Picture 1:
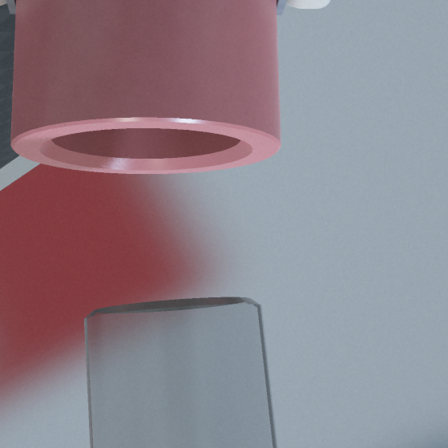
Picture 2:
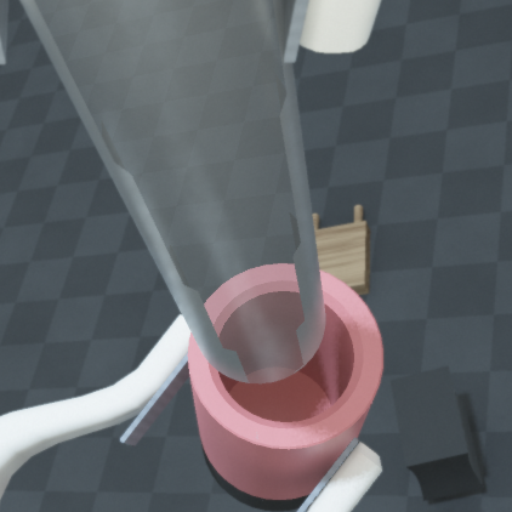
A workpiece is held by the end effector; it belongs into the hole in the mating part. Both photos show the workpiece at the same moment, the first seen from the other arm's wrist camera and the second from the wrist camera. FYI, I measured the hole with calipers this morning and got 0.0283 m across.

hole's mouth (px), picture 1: [145, 152]
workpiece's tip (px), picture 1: [172, 305]
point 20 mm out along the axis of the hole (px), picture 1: [145, 288]
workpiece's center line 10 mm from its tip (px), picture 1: [178, 381]
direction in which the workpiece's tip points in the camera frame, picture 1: [-0.07, -0.96, 0.27]
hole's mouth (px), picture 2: [284, 352]
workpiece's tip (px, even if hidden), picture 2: [259, 321]
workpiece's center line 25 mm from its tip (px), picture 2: [244, 274]
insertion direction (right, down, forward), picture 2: [0.09, 0.34, 0.94]
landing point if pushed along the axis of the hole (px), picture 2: [258, 357]
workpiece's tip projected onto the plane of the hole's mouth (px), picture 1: [171, 146]
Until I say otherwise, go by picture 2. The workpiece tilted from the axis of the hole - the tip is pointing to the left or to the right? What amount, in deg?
6 degrees right
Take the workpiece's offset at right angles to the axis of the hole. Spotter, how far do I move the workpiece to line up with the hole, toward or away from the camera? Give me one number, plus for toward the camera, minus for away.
-1.4 mm
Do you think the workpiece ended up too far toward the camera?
Yes
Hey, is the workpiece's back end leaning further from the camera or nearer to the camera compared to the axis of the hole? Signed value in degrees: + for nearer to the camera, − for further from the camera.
+1
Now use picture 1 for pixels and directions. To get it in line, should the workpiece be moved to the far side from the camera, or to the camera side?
To the far side from the camera, 4.1 mm.
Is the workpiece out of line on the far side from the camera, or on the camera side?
On the camera side, 4.1 mm.
